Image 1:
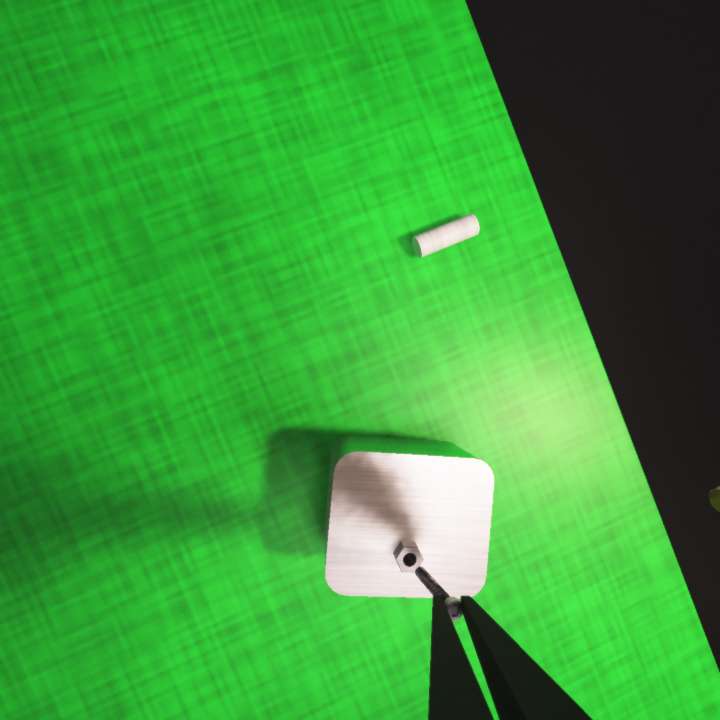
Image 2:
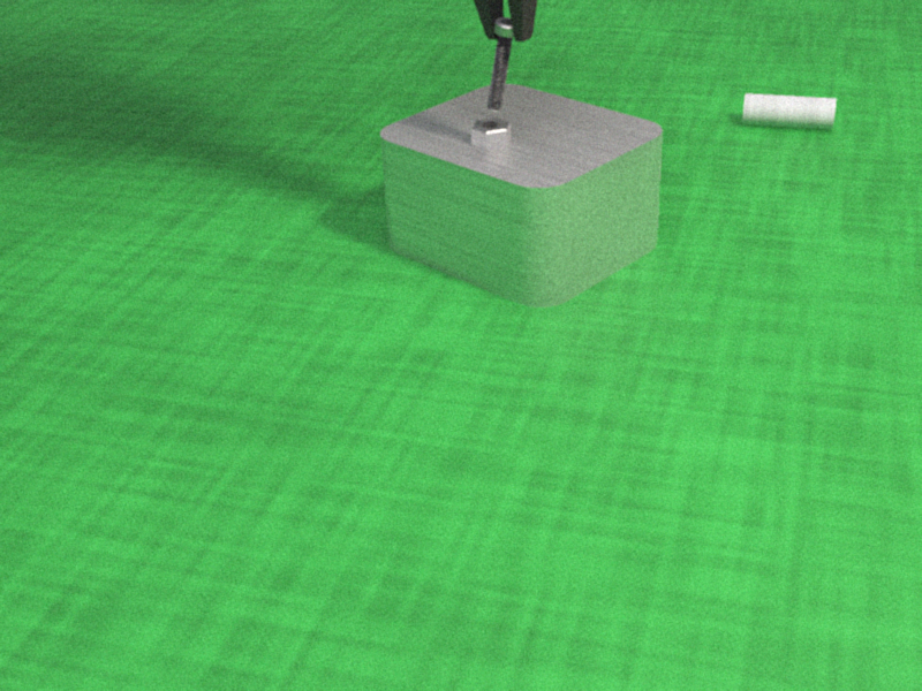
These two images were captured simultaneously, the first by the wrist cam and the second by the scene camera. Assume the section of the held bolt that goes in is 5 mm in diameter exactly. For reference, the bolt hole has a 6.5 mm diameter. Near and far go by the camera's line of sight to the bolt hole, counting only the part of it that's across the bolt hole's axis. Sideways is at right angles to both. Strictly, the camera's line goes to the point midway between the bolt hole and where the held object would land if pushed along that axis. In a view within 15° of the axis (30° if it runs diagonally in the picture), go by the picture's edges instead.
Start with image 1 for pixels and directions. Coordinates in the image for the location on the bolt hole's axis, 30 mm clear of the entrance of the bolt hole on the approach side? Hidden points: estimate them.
(427, 598)

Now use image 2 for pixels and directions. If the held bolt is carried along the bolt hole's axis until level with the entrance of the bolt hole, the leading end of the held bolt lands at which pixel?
(494, 128)

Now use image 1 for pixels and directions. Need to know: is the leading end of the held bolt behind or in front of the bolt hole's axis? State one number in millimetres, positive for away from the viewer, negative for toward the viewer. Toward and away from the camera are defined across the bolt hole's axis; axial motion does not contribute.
3.0

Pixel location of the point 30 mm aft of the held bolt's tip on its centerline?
(455, 611)

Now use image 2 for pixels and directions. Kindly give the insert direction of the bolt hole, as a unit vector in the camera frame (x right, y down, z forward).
[0.04, 0.85, 0.52]

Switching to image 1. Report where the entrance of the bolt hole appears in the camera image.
(409, 559)

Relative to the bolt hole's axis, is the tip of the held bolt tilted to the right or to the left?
left

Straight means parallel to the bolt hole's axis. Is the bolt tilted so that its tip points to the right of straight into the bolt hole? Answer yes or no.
no

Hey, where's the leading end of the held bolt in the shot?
(419, 571)

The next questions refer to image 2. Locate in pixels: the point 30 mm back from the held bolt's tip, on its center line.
(507, 22)

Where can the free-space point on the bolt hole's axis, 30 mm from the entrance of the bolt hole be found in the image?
(488, 35)

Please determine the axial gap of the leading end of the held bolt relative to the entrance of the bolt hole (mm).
6.8 mm

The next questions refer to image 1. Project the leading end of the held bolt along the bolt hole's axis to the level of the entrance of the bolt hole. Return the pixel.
(416, 563)

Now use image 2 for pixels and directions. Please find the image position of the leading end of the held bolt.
(494, 108)

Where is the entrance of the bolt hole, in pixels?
(490, 124)

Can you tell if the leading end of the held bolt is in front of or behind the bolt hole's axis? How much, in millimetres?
in front, 3.4 mm

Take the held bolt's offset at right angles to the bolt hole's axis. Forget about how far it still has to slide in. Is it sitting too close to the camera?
Yes

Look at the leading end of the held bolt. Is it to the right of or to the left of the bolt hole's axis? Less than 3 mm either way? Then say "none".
none
